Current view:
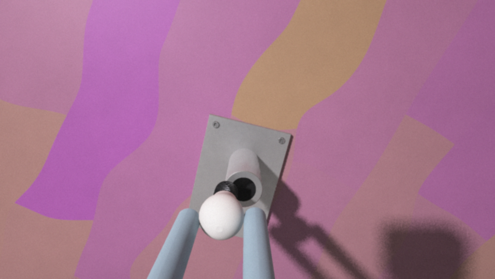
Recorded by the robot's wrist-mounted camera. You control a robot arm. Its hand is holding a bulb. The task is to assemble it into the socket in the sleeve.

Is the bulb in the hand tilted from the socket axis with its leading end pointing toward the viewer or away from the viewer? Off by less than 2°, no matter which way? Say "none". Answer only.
Toward
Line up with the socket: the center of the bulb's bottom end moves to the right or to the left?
Right
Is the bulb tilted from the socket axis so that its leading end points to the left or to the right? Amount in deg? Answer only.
Right, 0.7°
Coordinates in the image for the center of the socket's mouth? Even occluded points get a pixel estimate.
(243, 189)
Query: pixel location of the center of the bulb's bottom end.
(226, 190)
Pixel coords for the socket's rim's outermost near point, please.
(244, 177)
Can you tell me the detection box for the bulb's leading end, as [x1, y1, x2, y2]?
[215, 180, 237, 201]
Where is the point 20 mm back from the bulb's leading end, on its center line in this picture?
(222, 210)
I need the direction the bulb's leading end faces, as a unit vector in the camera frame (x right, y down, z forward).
[0.01, -0.27, 0.96]
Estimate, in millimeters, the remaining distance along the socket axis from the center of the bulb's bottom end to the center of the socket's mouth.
3.8 mm
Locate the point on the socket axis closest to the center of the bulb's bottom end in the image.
(243, 192)
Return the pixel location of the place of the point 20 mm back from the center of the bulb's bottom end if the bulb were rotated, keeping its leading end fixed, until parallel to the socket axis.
(223, 208)
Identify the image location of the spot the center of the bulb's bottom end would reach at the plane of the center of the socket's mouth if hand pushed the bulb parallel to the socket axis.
(226, 188)
